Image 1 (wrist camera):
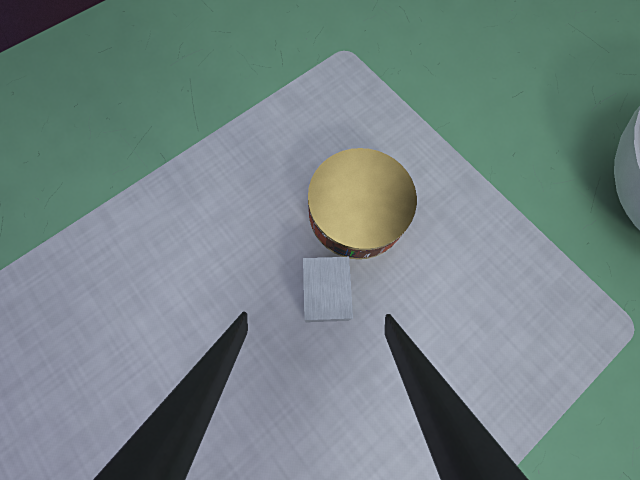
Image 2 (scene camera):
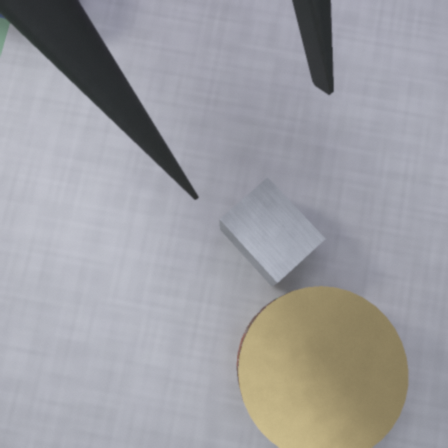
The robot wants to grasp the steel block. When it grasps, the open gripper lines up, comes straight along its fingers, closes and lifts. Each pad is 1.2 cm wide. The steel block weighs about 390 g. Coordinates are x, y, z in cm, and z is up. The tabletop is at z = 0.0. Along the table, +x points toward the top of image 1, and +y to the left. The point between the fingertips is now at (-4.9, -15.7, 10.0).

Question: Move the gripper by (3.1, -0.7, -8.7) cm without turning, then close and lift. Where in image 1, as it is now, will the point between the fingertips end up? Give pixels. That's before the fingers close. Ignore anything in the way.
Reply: (325, 286)

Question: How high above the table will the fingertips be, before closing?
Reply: 1.3 cm

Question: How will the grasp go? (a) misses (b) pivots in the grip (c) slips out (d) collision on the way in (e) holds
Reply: e
